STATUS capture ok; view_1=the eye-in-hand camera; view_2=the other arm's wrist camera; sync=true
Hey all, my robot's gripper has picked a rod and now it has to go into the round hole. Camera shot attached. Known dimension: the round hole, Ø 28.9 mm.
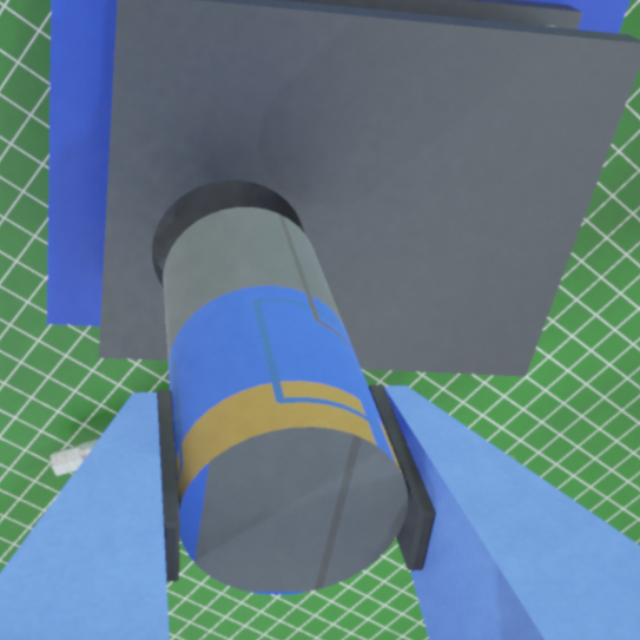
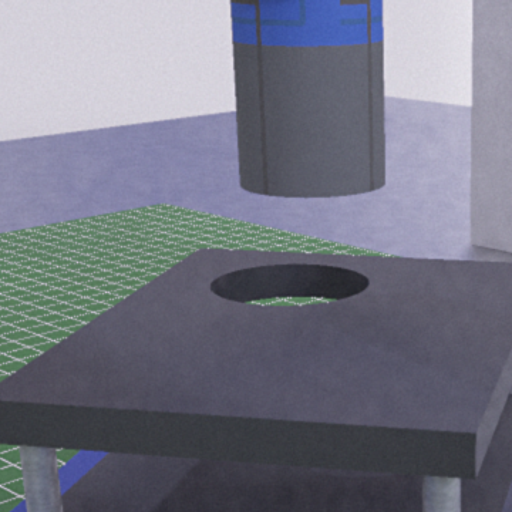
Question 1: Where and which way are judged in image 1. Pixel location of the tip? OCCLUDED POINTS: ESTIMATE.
(240, 277)
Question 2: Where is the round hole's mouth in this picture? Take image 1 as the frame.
(229, 251)
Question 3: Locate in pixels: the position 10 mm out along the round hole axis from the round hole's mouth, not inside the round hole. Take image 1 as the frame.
(234, 278)
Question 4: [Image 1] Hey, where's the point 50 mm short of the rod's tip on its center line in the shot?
(289, 495)
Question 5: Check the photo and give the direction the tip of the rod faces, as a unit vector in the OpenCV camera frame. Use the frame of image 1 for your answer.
[-0.08, -0.51, 0.86]
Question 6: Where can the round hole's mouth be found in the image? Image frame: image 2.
(290, 283)
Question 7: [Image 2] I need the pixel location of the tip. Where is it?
(313, 183)
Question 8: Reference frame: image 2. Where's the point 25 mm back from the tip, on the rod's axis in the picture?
(308, 36)
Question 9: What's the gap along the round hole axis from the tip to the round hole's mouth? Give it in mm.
18.3 mm
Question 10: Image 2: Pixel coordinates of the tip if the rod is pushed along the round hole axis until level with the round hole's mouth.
(316, 284)
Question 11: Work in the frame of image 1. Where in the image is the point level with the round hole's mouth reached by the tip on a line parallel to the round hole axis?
(229, 228)
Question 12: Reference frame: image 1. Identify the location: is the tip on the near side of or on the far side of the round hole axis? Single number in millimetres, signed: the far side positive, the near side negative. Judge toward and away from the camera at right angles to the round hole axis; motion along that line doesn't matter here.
-4.8
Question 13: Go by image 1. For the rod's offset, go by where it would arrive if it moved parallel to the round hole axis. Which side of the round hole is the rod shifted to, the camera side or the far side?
The camera side, 4.8 mm.
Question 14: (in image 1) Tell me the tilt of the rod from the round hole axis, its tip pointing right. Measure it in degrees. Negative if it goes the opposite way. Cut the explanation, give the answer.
0.0
